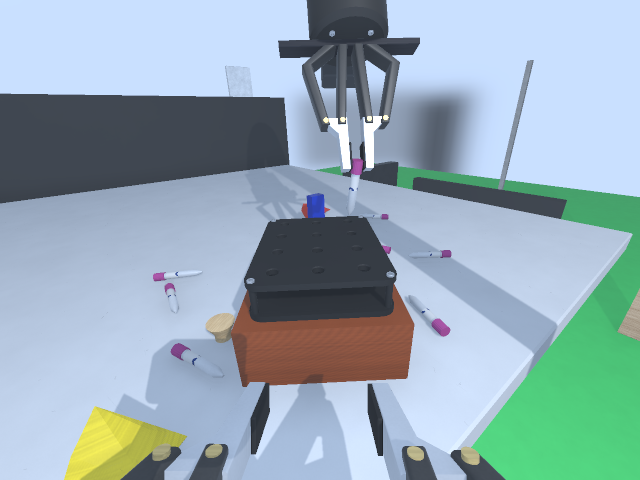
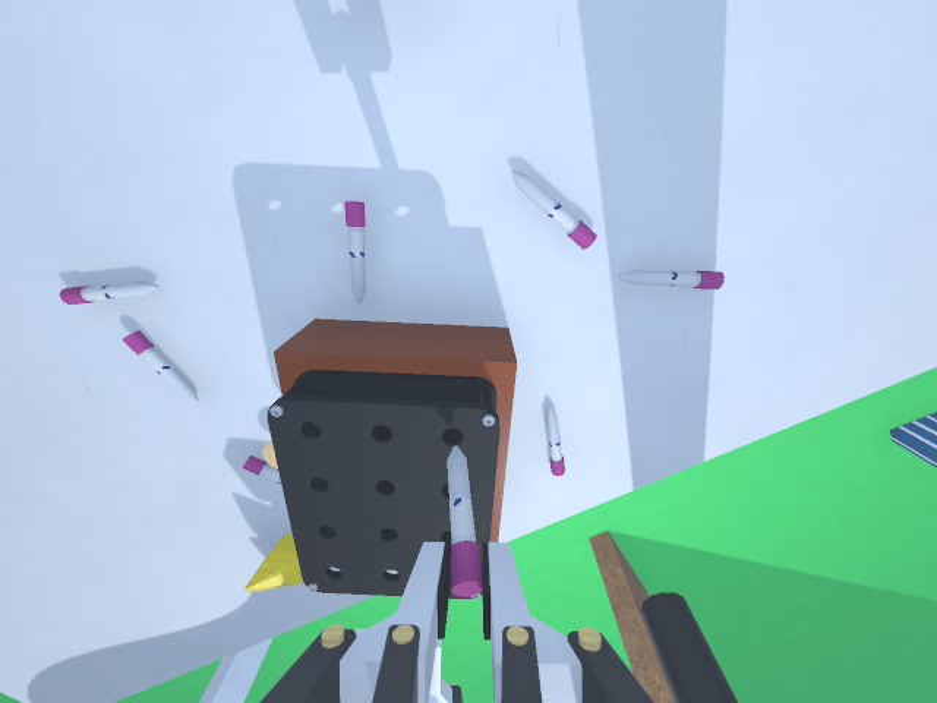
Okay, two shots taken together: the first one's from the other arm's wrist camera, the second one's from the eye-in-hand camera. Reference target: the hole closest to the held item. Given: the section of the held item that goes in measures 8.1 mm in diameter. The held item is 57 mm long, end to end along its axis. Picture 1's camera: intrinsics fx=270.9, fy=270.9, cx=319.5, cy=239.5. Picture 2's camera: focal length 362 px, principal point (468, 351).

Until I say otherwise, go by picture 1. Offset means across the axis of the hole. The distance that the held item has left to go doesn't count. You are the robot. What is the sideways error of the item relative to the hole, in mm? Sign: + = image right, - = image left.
+1.7 mm
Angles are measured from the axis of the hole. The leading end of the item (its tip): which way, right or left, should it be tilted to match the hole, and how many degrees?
Right, 8.0°
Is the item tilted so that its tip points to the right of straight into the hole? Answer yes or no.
no
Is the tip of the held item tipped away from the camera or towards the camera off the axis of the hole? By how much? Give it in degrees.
away, 8.3°
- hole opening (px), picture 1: (347, 221)
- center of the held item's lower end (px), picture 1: (349, 214)
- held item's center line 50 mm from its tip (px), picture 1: (356, 167)
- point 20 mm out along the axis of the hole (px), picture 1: (347, 202)
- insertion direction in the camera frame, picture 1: [0.04, 0.91, 0.40]
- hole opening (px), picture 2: (452, 437)
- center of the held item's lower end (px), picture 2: (455, 447)
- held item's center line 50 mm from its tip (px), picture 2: (466, 566)
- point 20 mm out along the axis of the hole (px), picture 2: (449, 468)
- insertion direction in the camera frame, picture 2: [0.02, -0.41, 0.91]
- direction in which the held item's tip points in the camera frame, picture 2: [-0.10, -0.55, 0.83]
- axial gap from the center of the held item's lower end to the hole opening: 6.9 mm
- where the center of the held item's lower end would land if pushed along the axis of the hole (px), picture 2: (456, 437)
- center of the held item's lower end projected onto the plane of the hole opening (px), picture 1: (349, 221)
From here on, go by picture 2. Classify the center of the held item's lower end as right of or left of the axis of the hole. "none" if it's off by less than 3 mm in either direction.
none
